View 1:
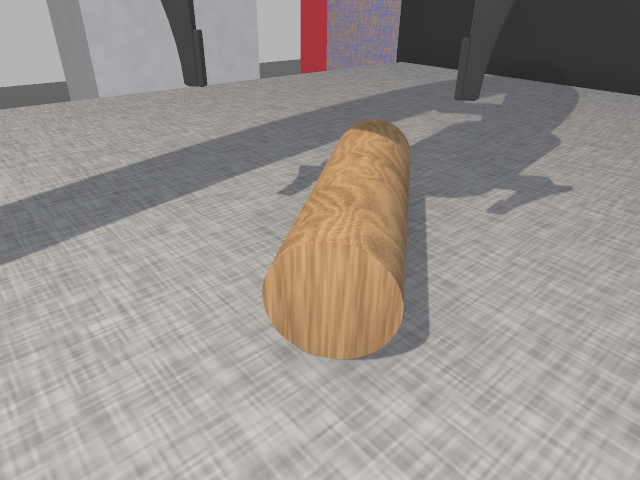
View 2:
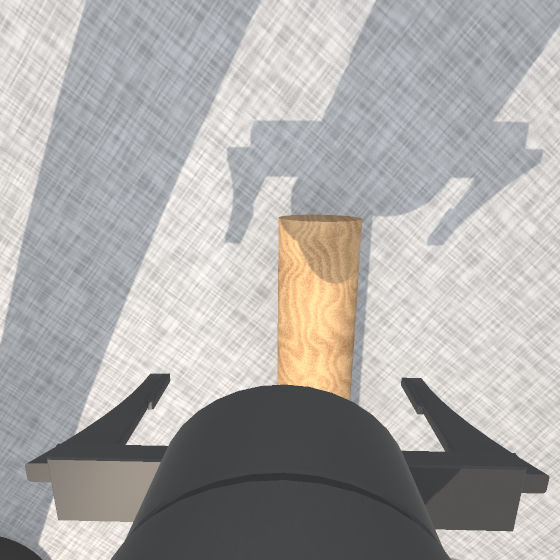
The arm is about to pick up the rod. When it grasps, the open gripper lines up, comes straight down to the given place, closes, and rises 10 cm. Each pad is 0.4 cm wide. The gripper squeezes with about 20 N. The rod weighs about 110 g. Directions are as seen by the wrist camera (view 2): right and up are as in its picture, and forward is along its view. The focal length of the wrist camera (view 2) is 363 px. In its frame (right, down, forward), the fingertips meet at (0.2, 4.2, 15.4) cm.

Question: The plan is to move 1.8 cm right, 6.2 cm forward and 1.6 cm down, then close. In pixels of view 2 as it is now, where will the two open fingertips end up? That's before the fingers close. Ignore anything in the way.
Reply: (231, 375) and (395, 378)

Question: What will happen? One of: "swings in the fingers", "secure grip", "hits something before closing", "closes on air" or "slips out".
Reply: secure grip

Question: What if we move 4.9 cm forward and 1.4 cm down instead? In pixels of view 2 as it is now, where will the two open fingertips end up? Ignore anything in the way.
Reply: (196, 378) and (371, 381)
